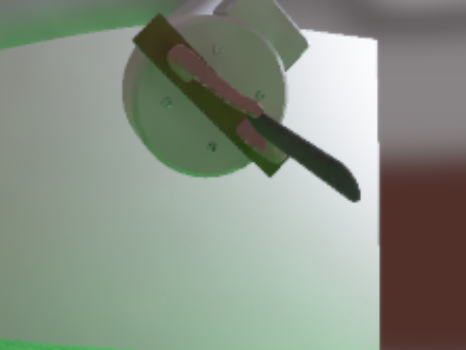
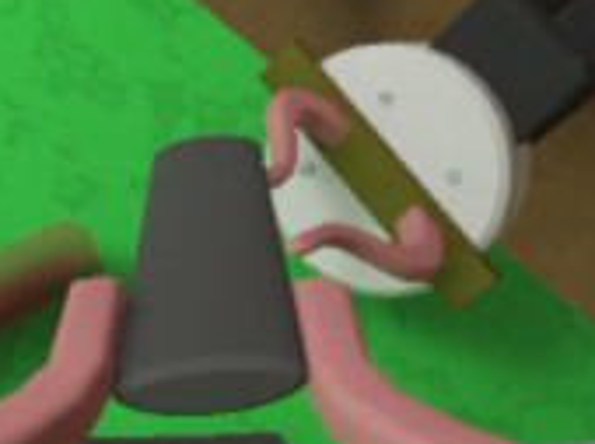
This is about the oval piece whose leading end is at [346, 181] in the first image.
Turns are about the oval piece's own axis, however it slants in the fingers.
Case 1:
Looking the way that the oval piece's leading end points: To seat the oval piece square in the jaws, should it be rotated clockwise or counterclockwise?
clockwise

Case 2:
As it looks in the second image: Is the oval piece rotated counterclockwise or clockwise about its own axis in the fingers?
counterclockwise

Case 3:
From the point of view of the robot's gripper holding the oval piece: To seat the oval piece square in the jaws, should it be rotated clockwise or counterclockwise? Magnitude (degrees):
clockwise, 6.8°

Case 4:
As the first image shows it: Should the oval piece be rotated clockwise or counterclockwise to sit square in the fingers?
counterclockwise
